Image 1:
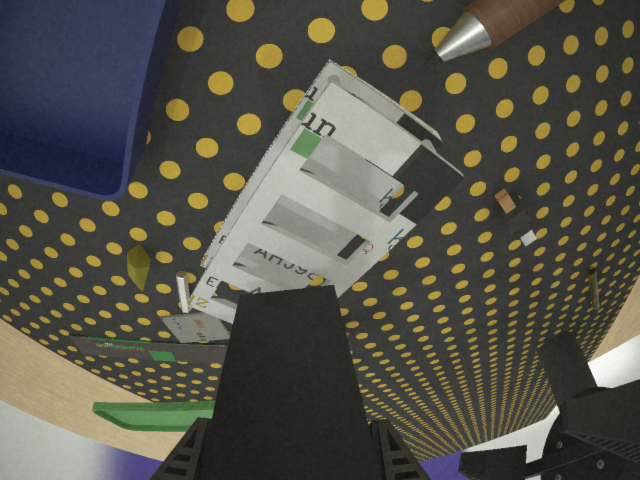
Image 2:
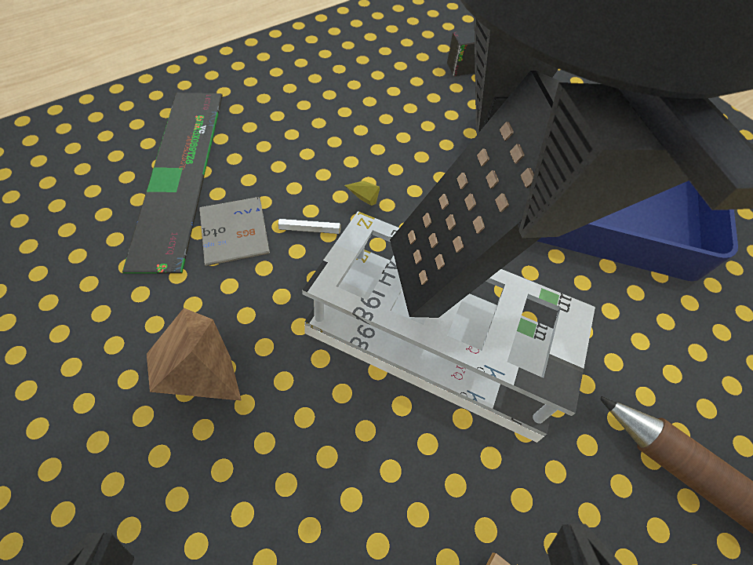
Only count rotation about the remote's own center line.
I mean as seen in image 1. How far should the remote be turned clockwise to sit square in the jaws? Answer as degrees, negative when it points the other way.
5
